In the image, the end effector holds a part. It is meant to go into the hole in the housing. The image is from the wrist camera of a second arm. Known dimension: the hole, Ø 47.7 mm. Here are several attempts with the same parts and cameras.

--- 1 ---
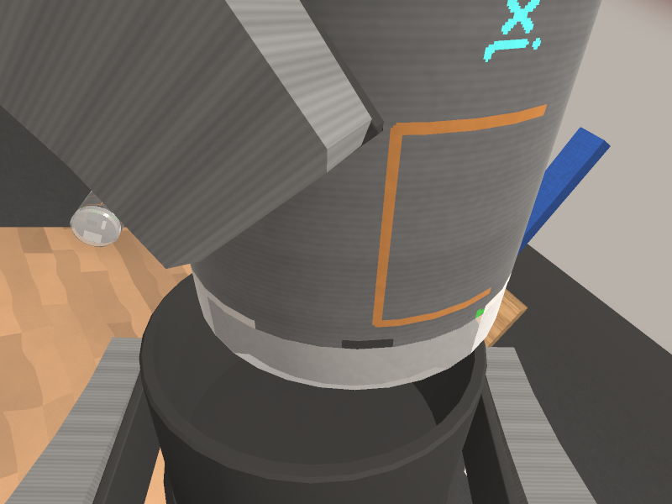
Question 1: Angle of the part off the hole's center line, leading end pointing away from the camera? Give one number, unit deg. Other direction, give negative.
4
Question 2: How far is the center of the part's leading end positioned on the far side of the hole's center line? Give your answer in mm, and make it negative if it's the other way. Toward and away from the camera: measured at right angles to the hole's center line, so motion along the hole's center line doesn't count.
0.0
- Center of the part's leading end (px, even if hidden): [347, 278]
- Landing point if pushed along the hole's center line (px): [344, 319]
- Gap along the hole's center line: 7.9 mm

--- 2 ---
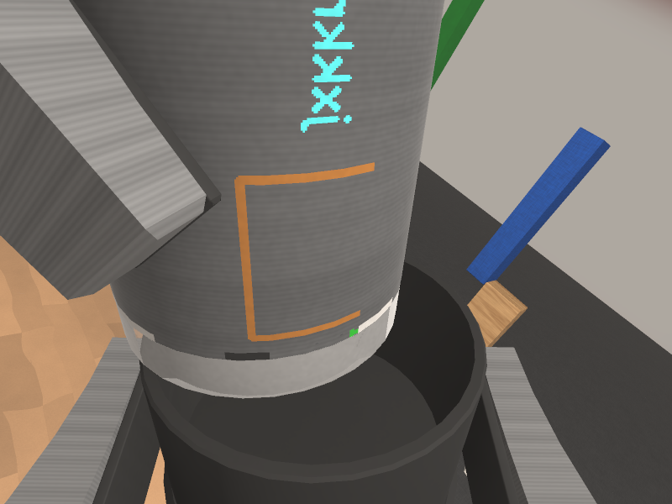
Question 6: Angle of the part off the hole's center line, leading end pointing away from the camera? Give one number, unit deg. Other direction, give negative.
0
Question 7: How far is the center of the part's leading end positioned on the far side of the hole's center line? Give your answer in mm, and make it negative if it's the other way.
4.2
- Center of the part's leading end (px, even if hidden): [266, 301]
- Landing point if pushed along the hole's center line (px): [266, 302]
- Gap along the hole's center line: 0.2 mm
